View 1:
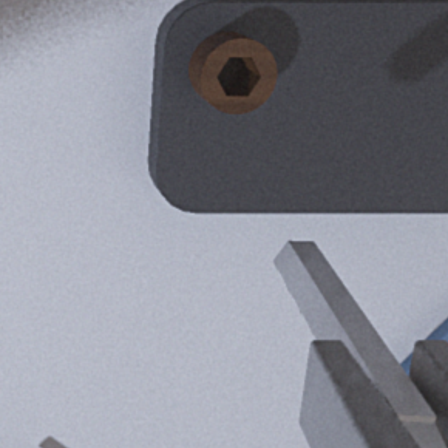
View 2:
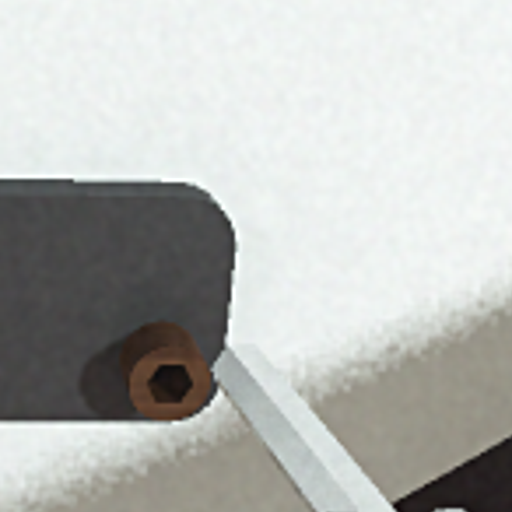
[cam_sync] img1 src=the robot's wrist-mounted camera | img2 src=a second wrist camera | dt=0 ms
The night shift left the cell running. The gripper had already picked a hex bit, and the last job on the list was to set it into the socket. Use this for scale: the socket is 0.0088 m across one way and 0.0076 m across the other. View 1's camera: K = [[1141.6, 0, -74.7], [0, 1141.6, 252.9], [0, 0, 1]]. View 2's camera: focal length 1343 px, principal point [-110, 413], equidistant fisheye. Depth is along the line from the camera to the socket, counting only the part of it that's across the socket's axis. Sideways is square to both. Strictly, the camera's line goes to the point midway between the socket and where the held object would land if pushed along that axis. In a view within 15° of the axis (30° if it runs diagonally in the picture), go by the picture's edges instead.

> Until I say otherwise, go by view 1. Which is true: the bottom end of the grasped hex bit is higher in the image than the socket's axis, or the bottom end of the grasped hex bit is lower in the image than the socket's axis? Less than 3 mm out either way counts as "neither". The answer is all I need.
Lower

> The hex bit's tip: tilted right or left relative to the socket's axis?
Right

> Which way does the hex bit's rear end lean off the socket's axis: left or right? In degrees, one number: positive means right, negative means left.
-6.3

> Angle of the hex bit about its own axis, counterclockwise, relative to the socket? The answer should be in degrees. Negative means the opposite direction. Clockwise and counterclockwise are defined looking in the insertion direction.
0.0
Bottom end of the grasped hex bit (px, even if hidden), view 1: [298, 260]
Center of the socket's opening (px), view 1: [239, 77]
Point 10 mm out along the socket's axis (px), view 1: [252, 85]
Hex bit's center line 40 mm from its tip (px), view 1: [357, 356]
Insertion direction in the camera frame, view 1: [0.00, -0.31, 0.95]
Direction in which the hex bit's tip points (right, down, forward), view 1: [0.11, -0.31, 0.94]
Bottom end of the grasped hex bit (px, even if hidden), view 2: [237, 366]
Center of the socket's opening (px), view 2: [169, 384]
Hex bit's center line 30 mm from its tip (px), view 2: [316, 467]
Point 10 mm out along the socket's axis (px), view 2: [180, 409]
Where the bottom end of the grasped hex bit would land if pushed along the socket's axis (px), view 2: [178, 260]
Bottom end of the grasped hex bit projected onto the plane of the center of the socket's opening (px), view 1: [231, 192]
